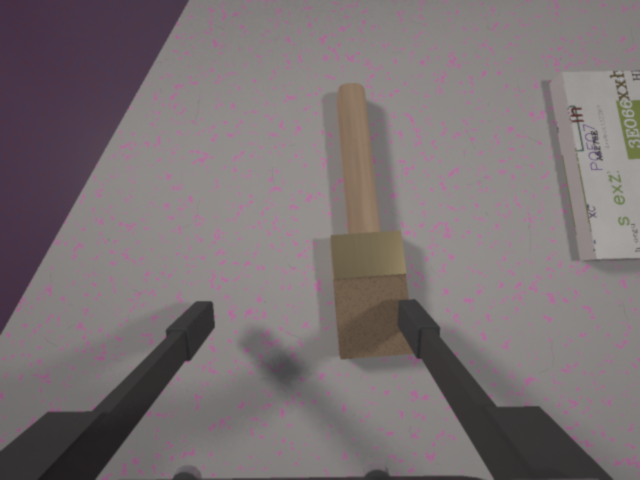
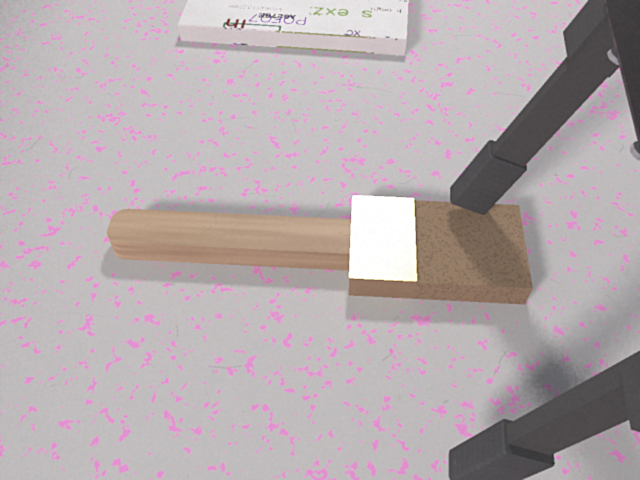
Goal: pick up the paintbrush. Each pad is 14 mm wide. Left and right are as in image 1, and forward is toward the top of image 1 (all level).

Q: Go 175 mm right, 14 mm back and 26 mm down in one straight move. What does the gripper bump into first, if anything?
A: The paintbrush
